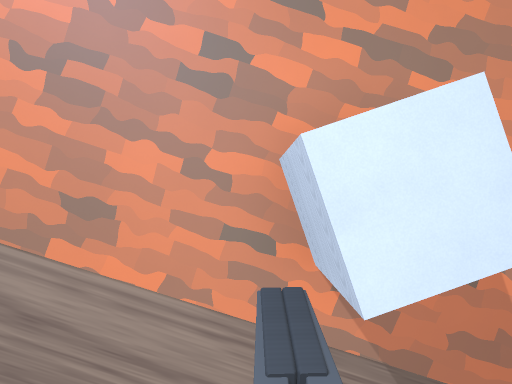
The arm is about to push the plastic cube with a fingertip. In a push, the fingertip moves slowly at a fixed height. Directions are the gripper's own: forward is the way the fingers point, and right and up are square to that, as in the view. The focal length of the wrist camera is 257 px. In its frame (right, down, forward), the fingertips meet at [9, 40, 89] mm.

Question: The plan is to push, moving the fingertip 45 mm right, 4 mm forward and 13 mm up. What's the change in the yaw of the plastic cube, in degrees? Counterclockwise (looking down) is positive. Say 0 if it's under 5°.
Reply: 27

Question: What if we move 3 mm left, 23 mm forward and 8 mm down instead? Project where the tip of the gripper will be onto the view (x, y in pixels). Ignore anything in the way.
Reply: [267, 285]

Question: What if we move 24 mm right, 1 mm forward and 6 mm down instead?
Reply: [348, 320]

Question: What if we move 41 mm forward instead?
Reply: [271, 250]

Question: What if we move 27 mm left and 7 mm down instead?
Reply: [202, 326]

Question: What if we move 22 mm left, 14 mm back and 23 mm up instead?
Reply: [206, 275]
